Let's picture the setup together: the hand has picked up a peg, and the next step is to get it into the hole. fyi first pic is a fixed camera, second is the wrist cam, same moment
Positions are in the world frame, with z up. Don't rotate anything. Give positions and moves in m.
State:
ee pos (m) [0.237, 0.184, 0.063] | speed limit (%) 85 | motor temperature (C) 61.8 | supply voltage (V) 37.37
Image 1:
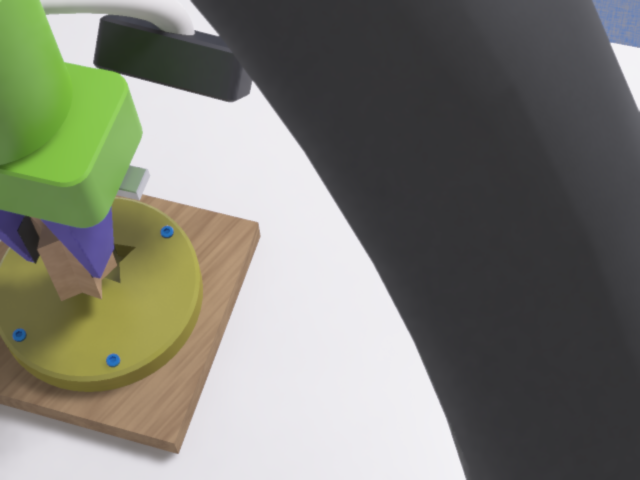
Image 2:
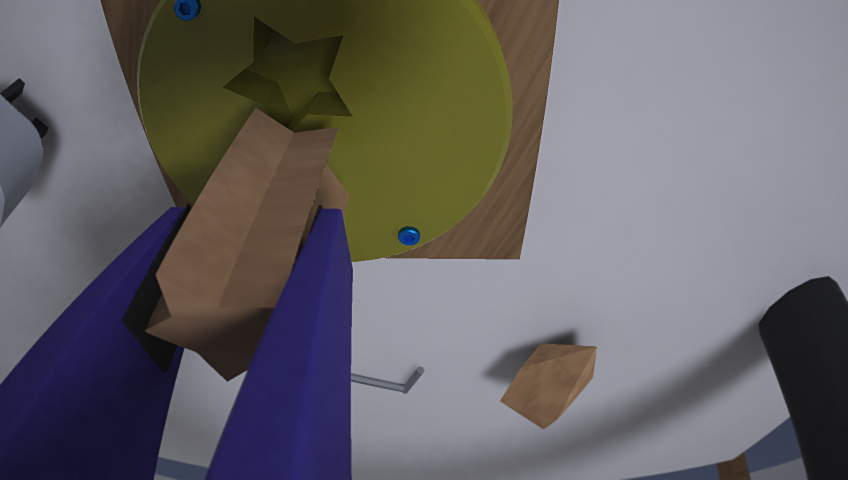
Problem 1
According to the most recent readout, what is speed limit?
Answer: 85%
